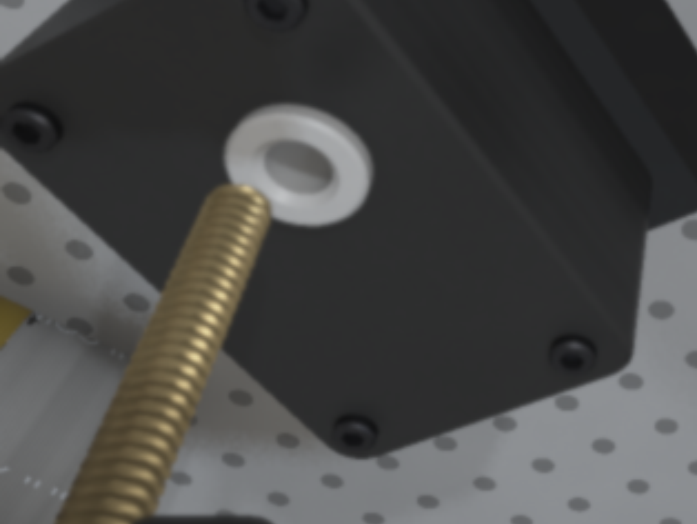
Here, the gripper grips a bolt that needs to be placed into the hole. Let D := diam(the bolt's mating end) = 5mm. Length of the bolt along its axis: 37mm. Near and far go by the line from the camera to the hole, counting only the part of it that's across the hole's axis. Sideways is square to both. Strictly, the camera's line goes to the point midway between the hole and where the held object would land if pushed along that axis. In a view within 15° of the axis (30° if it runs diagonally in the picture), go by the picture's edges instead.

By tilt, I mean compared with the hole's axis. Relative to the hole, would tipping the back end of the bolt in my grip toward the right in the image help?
No
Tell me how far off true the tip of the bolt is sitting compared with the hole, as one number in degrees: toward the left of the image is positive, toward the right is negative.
6.1°
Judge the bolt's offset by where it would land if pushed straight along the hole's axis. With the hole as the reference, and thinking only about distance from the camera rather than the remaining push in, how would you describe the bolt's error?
Closer to the camera than the target
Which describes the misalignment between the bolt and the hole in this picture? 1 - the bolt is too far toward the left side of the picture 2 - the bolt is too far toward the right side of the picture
1
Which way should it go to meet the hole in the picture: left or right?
Right
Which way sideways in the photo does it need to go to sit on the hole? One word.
right
